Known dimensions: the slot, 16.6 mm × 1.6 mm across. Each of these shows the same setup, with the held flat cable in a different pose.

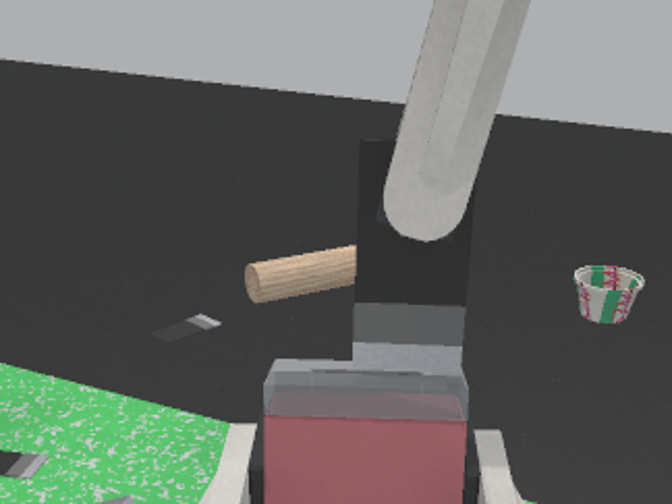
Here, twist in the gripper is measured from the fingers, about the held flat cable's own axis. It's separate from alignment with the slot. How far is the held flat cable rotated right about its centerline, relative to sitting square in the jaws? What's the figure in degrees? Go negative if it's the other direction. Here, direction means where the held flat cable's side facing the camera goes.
0
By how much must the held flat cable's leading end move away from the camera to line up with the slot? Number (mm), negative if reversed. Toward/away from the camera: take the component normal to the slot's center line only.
3.7
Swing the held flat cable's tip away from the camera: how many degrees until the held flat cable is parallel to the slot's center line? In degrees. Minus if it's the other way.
-9
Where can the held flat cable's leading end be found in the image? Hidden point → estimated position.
[406, 369]
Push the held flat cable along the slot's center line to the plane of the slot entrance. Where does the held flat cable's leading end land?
[405, 379]
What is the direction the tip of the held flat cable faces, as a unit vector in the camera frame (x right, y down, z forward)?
[-0.03, 0.90, 0.43]
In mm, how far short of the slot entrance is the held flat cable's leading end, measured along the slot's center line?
1.6 mm

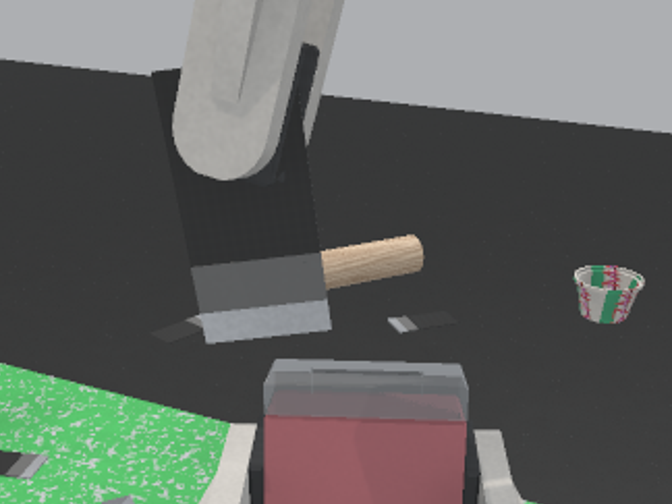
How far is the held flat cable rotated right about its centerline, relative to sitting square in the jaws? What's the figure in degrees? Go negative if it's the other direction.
13
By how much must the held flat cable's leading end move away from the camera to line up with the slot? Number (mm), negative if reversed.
21.9
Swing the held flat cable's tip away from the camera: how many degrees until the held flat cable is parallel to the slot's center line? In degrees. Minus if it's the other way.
-11
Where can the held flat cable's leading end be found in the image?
[268, 335]
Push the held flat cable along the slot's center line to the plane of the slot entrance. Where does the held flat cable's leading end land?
[269, 413]
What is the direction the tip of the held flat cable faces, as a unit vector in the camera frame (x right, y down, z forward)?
[0.12, 0.88, 0.46]
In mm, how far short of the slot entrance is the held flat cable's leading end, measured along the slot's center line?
10.1 mm

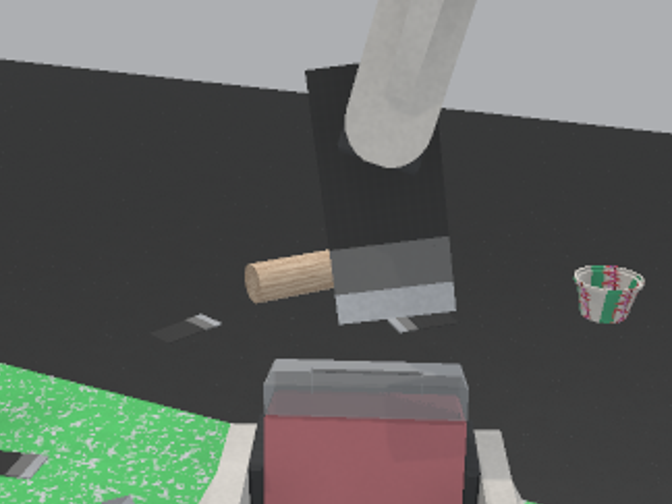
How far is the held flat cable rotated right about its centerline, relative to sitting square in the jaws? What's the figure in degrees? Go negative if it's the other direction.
0
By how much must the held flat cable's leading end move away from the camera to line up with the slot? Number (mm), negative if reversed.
12.5
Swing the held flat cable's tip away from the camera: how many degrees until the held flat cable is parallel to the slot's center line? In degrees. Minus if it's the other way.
-3
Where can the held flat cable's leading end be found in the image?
[397, 317]
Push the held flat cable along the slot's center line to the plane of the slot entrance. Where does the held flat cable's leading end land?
[394, 395]
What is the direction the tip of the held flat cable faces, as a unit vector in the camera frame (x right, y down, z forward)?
[0.13, 0.93, 0.33]
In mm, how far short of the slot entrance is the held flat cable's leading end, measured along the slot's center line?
11.0 mm
